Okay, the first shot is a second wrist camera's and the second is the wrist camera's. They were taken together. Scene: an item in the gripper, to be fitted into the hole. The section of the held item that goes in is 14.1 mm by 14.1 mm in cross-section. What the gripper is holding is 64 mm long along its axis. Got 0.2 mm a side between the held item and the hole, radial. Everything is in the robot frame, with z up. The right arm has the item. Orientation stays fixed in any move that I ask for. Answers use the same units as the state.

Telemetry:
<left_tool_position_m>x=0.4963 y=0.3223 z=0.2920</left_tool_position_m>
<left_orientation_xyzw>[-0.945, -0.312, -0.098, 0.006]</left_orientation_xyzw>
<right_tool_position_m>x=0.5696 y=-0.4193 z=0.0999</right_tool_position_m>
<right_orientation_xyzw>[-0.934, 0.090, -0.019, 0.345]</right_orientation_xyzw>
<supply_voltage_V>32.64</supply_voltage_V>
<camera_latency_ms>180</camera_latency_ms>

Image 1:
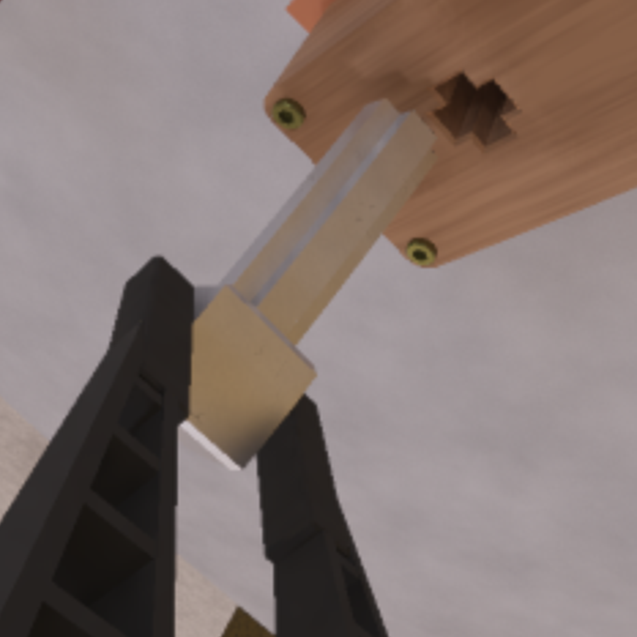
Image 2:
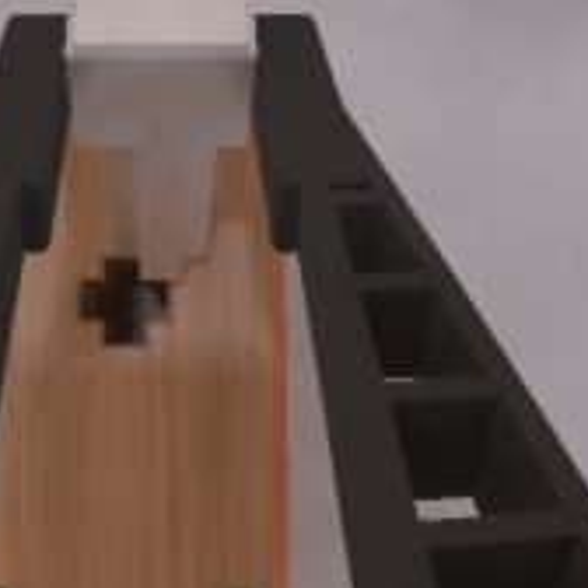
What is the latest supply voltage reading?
32.64 V

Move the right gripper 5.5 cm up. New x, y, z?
x=0.5696 y=-0.4193 z=0.1549
